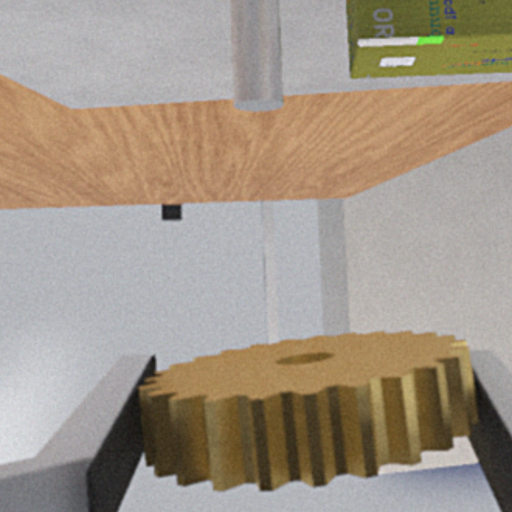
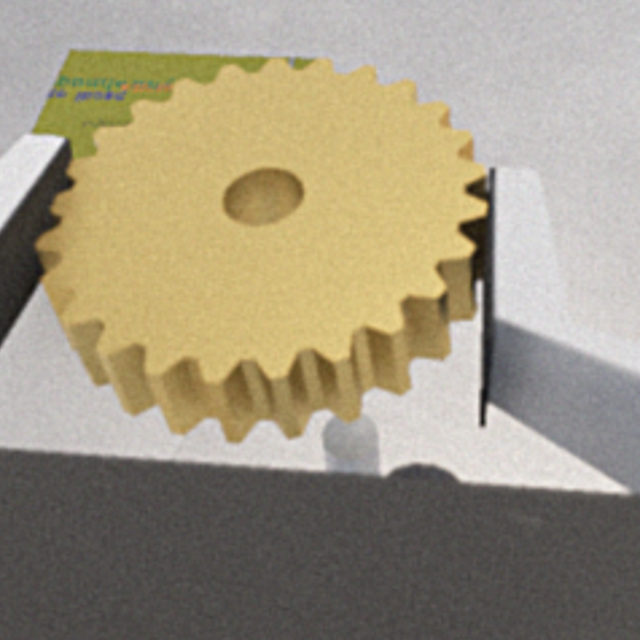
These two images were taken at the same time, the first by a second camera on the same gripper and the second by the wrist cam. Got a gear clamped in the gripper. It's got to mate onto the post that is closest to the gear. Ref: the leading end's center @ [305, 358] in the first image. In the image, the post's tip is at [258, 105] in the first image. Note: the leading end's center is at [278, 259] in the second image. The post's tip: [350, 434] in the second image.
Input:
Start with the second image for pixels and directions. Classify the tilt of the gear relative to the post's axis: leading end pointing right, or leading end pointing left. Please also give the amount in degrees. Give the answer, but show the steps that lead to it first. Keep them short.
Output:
Leading end at [278, 259]
10 mm back along its center line: [261, 188]
If it were straight, that would be at [268, 189]
The difference has a component of 6.5 px left
At about 10.67 px/mm, that's 6.5 / 10.67 = 0.6 mm
Its tail end leans asin(0.6 / 10) = 3° that way, so its leading end points right
Final answer: Right, 3°
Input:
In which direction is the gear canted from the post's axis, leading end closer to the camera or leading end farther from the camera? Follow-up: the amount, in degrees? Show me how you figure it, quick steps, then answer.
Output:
Leading end at [278, 259]
10 mm back along its center line: [261, 188]
If it were straight, that would be at [268, 189]
The difference has a component of 1.9 px farther from the camera
At about 7.46 px/mm, that's 1.9 / 7.46 = 0.3 mm
Its tail end leans asin(0.3 / 10) = 2° that way, so its leading end points closer to the camera
Final answer: Closer, 2°
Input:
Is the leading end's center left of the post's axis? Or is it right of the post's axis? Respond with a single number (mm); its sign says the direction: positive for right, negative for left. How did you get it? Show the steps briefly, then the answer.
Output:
Leading end at [278, 259], post at [350, 434]
Gap along the axis ≈ 34.9 mm
Pushed straight on, it lands at [307, 448]
Its miss has a component of 44.0 px left
Scale that way ≈ 8.19 px/mm
Offset = 44.0 / 8.19 = 5.4 mm
Final answer: -5.4
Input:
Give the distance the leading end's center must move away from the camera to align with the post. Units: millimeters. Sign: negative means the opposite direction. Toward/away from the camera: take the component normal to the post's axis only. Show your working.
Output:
The second image: leading end at [278, 259], post at [350, 434]
The first image: leading end at [305, 358], post at [258, 105]
Let g be the gap along the axis, d the offset away from the second image's camera, and s the offset to the right in the second image
s ≈ -5.4 mm
In the second image it looks 17.9 mm out along the axis: 0.54 g + 0.84 d + 0.03 s = 17.9
In the first image it looks 33.4 mm out along the axis: 0.97 g + 0.22 d + 0.07 s = 33.4
Solving: g = 35.1 mm, d = -1.0 mm
Final answer: +1.0
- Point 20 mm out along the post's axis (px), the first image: [264, 247]
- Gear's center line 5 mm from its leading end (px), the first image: [309, 396]
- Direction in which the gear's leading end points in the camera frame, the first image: [-0.11, -0.99, 0.09]
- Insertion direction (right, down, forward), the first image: [-0.05, -0.99, 0.11]
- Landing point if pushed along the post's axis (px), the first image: [293, 100]
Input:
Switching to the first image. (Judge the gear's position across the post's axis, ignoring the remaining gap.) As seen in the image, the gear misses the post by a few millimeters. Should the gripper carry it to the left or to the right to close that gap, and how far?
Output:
To the left, 4.9 mm
